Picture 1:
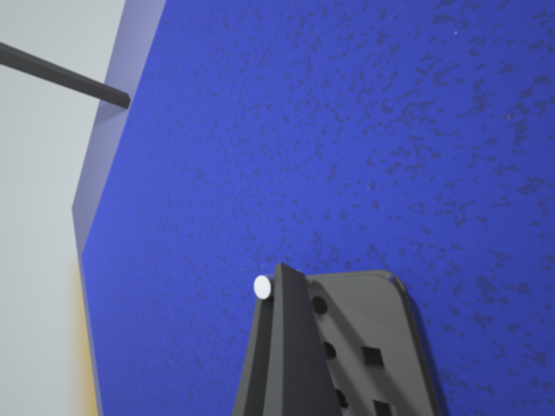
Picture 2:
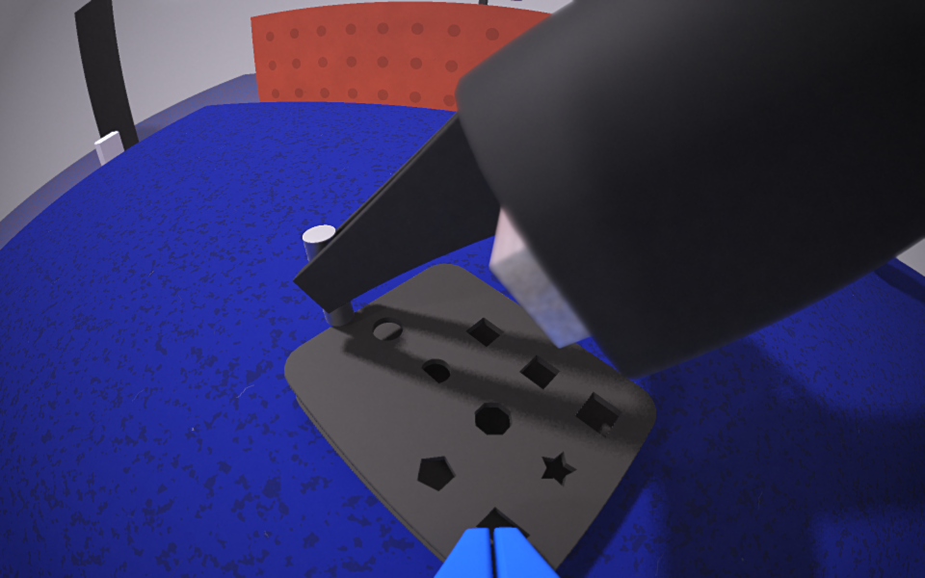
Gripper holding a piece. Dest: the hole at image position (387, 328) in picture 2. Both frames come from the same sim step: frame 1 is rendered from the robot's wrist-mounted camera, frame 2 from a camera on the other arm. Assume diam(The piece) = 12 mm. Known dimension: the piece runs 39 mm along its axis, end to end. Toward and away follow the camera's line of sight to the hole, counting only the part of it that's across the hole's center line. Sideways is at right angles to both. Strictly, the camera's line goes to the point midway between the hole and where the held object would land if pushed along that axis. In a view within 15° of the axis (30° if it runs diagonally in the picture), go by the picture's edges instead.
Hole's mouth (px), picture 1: (318, 305)
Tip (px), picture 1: (298, 278)
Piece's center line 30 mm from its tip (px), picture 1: (271, 284)
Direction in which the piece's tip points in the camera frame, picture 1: [0.61, 0.15, 0.77]
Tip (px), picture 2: (339, 316)
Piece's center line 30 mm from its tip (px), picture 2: (323, 254)
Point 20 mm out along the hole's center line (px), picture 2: (383, 291)
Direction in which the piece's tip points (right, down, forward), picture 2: [0.00, 0.78, 0.62]
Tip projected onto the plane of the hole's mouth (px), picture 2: (340, 317)
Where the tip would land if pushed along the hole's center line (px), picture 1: (299, 278)
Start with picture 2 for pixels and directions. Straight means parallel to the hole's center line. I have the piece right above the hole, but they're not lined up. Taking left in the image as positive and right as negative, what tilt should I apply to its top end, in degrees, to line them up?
-2.5°
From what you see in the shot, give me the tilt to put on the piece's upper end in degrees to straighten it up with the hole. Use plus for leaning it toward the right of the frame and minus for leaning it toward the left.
2.5°
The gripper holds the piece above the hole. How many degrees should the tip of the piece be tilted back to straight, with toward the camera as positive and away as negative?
-5.7°
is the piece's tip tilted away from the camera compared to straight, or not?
no
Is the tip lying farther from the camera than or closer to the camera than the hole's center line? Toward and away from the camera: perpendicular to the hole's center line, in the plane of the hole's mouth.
Farther
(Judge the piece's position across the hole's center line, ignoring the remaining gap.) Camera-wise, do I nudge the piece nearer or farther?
nearer
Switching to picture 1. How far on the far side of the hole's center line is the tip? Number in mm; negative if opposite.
+3.4
